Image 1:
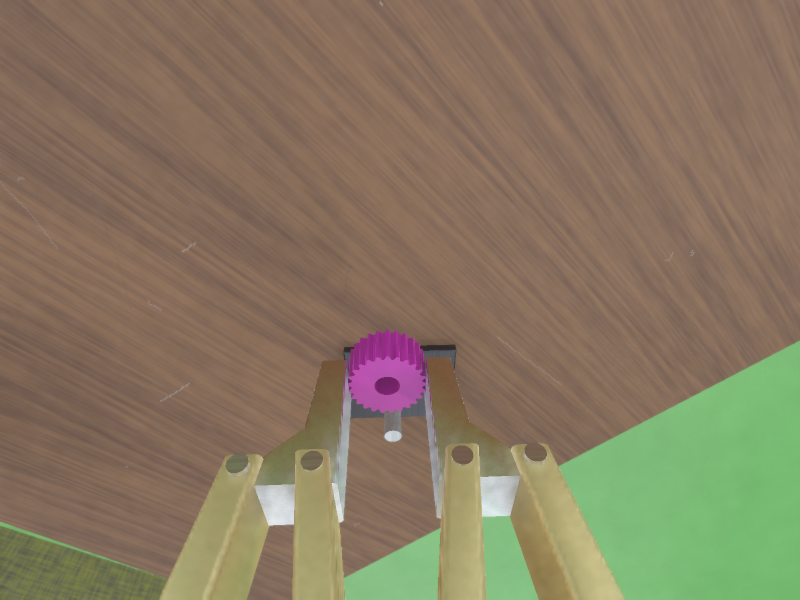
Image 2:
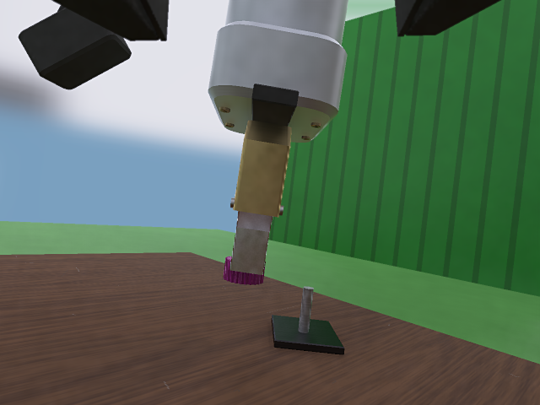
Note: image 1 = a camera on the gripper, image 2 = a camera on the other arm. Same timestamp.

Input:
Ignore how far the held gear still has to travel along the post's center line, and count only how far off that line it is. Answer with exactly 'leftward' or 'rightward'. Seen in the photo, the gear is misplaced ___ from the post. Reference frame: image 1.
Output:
leftward
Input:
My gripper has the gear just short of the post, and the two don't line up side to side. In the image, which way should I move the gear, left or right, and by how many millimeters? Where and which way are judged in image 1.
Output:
Right, 1 mm
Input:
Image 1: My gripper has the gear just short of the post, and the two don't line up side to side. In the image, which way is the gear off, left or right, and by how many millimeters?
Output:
Left, 1 mm
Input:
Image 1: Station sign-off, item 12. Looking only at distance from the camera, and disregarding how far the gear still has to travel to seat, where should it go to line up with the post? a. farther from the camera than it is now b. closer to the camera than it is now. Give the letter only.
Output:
a
